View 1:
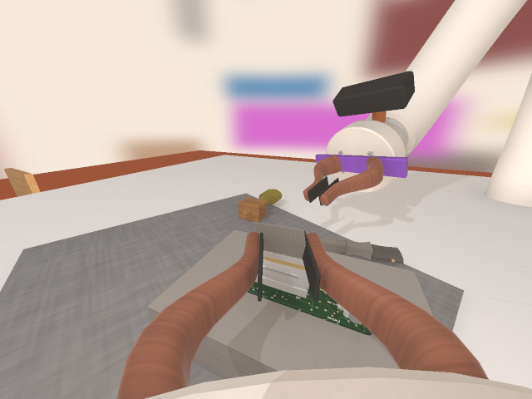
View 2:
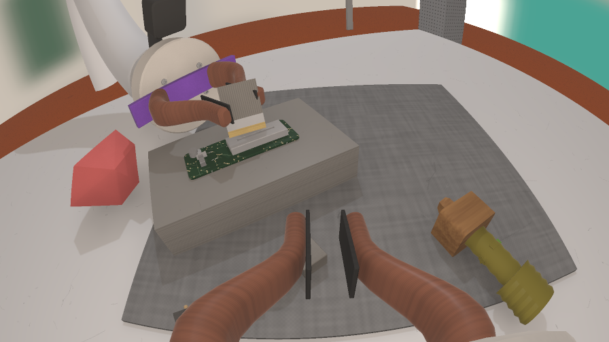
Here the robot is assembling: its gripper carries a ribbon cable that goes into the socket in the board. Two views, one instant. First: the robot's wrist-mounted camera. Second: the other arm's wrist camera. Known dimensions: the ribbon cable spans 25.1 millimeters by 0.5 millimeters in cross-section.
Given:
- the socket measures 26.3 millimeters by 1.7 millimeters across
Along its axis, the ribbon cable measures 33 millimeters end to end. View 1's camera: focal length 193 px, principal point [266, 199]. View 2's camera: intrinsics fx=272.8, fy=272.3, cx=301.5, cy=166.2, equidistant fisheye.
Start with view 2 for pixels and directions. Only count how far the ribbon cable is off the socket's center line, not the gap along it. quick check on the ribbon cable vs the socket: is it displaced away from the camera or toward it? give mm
toward the camera, 4 mm
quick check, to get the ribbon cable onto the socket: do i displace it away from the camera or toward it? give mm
away from the camera, 4 mm
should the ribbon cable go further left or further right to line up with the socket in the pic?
further right
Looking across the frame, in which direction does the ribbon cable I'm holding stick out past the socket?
To the left.
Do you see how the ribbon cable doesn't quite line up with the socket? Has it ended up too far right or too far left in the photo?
It's ended up too far left.
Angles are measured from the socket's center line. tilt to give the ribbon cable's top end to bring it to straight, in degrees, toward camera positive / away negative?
+21°
